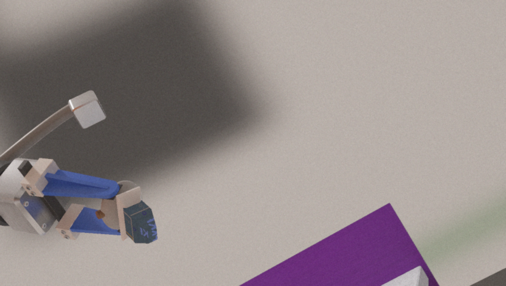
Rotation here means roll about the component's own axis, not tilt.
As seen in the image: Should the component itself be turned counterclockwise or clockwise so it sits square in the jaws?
counterclockwise
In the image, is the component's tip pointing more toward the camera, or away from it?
toward
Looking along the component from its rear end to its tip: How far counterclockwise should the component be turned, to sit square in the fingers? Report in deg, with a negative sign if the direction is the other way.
-19
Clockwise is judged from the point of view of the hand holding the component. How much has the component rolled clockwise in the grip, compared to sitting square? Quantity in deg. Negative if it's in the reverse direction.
-19
